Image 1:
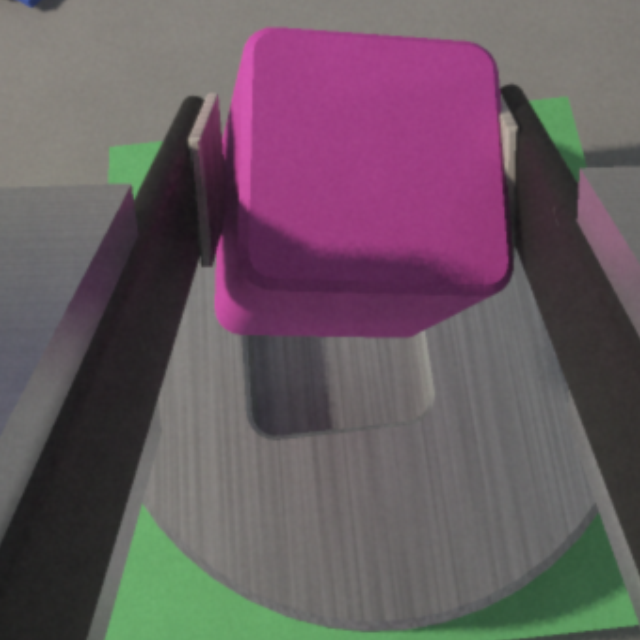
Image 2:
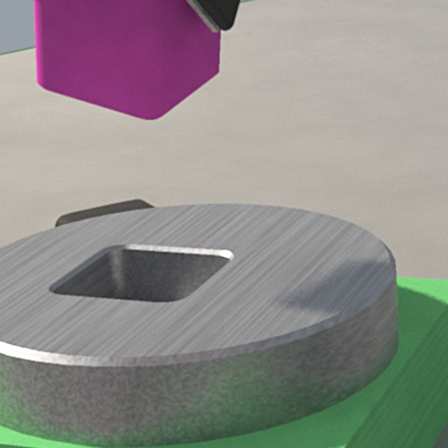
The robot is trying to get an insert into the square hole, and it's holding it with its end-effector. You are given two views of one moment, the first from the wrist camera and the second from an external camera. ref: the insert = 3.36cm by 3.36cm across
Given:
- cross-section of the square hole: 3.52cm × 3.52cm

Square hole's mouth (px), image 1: (333, 338)
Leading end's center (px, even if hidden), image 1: (321, 231)
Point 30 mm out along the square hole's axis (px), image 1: (327, 289)
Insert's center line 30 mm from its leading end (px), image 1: (362, 176)
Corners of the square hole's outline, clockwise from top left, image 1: (242, 266), (407, 247), (433, 417), (252, 437)
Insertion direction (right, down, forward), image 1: [0.05, 0.50, 0.87]
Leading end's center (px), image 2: (130, 79)
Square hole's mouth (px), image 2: (143, 271)
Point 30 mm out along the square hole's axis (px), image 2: (130, 155)
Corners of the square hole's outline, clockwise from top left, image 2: (45, 291), (112, 244), (236, 252), (177, 302)
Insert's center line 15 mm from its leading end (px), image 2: (130, 21)
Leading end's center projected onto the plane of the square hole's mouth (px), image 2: (150, 266)
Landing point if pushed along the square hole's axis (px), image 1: (332, 321)

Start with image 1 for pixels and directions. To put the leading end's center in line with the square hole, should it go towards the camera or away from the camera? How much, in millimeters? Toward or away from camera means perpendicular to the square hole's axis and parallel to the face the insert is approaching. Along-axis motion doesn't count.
Towards, 3.6 mm

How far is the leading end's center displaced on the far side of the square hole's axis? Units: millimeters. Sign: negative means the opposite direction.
3.6

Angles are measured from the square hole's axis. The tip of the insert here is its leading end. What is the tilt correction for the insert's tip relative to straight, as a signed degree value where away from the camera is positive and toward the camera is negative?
-10°

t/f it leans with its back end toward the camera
true

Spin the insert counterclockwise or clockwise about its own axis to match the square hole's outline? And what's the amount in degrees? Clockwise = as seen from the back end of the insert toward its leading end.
Counterclockwise, 5°

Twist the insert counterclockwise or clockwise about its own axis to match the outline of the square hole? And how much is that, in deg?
Counterclockwise, 5°
